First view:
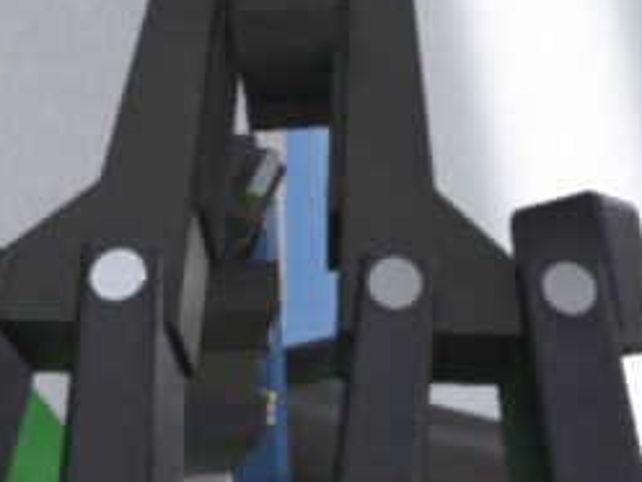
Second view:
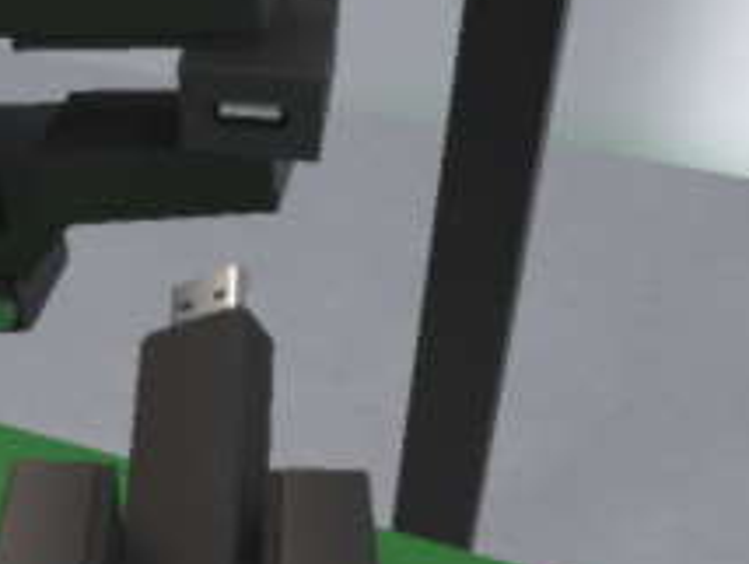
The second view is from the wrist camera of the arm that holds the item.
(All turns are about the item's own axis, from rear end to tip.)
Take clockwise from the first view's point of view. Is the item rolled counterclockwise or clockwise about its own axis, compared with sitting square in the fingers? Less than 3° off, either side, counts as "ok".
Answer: Clockwise
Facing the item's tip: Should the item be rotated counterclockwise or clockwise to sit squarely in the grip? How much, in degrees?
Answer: Counterclockwise, 28°
